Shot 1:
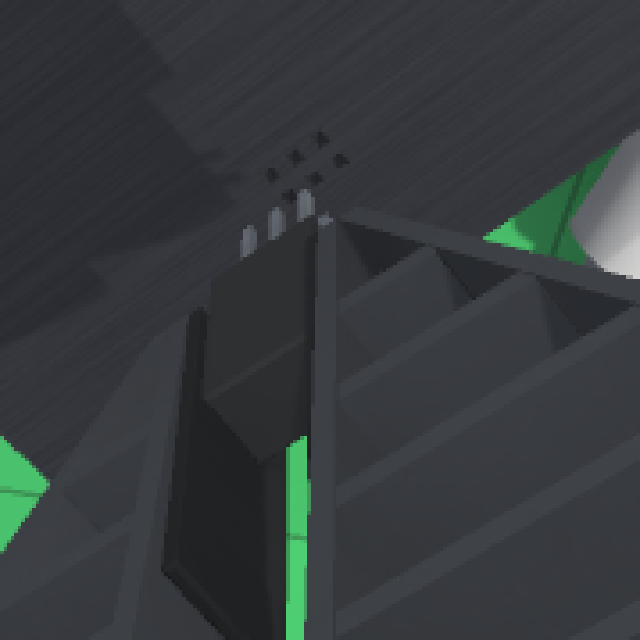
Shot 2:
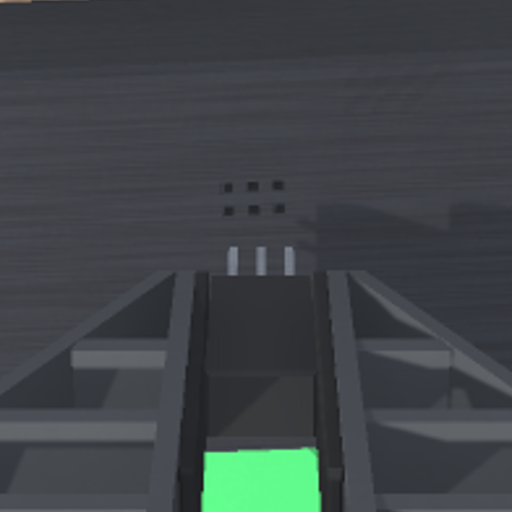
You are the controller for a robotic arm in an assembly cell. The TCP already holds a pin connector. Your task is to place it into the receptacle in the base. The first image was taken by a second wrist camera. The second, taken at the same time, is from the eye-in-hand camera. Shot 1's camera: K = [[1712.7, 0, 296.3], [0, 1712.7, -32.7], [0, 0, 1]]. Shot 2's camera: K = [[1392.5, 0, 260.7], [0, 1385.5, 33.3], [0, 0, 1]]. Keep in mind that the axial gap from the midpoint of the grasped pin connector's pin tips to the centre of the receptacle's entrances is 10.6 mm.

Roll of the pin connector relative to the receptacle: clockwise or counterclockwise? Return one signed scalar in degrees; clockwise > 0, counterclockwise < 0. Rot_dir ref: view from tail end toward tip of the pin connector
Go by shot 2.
+3

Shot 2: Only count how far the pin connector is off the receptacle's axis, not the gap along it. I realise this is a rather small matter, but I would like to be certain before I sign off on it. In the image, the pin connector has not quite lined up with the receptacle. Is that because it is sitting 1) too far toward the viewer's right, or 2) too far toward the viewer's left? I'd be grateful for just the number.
1

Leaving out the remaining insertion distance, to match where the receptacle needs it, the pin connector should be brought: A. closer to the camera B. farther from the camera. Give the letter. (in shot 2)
A

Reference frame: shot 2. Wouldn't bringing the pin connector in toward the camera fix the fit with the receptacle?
Yes
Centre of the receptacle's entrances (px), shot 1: (304, 168)
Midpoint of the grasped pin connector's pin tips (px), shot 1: (287, 225)
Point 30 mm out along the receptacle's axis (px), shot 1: (306, 379)
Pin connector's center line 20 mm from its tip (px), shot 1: (285, 377)
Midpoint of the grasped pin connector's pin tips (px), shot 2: (261, 262)
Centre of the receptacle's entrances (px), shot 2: (253, 198)
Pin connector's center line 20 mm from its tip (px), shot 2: (261, 387)
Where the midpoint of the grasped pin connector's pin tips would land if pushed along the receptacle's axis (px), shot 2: (261, 210)
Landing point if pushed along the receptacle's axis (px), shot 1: (288, 162)

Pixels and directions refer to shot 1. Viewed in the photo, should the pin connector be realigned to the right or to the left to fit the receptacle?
Right

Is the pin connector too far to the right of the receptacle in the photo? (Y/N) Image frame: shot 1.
N

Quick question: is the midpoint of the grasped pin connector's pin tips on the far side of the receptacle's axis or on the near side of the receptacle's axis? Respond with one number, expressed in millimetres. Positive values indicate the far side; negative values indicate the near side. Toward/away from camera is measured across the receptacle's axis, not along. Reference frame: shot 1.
-1
